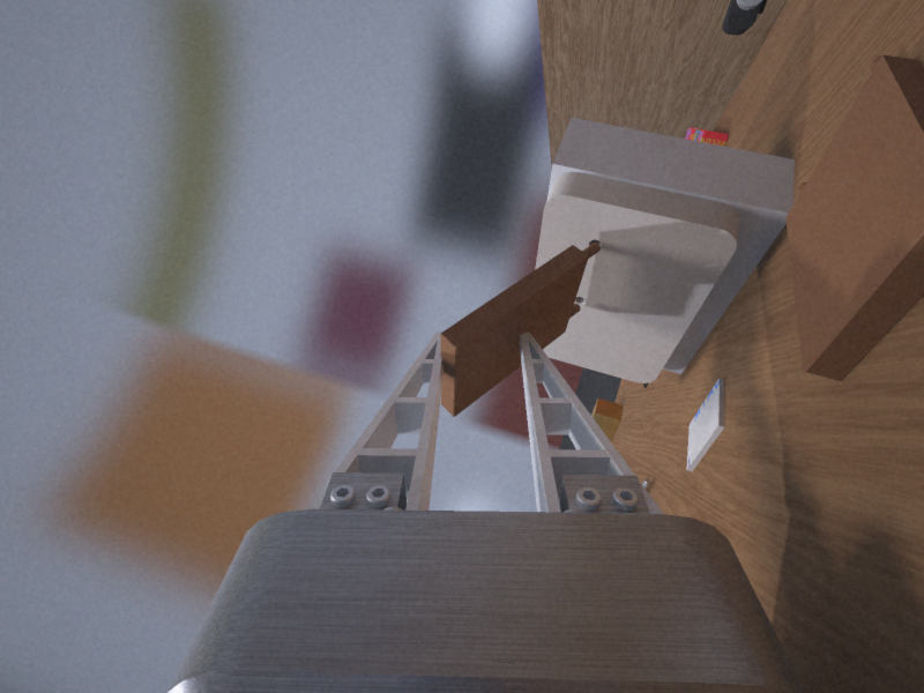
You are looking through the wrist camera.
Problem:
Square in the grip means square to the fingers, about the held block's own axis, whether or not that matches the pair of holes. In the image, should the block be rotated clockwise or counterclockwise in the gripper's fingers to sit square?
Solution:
counterclockwise
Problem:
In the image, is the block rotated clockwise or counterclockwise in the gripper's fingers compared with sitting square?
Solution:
clockwise
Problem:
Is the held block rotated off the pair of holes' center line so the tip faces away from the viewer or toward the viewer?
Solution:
away
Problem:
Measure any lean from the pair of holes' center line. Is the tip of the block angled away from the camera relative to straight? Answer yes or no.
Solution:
yes
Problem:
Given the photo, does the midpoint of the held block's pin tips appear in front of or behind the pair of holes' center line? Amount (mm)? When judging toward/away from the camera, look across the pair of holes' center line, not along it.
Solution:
in front, 0.3 mm
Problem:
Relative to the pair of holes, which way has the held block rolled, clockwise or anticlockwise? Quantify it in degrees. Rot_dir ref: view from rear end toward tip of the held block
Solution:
clockwise, 0.3°
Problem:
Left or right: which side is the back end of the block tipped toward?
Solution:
Left
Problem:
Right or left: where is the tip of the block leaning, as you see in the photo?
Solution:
right
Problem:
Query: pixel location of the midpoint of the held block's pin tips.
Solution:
(587, 278)
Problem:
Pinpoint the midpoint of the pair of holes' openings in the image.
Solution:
(587, 274)
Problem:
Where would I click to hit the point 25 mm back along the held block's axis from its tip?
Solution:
(546, 307)
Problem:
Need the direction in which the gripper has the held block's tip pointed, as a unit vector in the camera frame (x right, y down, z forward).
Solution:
[0.75, -0.52, 0.41]
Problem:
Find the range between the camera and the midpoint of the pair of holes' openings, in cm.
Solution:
22.9 cm
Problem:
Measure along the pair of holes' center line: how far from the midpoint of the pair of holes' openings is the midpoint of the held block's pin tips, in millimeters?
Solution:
2.4 mm
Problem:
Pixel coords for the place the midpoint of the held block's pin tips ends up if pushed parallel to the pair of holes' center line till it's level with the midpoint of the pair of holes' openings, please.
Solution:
(588, 274)
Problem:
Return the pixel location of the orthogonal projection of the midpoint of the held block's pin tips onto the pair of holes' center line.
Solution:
(585, 278)
